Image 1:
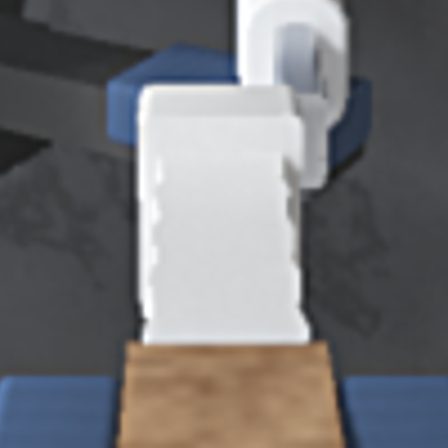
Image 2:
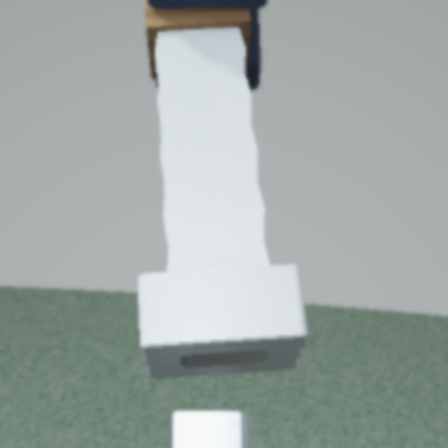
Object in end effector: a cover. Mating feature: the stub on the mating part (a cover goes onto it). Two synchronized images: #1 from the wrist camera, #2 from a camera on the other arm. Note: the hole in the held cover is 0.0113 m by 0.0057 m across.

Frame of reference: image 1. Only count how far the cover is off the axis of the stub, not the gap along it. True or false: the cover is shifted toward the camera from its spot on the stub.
False
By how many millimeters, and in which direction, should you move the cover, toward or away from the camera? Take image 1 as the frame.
1.5 mm toward the camera
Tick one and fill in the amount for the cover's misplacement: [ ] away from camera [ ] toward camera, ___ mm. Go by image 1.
Away from camera, 1.5 mm
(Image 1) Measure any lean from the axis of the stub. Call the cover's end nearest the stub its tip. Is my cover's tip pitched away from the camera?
Yes.
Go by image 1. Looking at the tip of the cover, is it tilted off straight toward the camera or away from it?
Away
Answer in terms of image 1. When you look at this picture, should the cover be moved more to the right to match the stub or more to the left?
right
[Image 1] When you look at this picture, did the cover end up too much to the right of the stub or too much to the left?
left
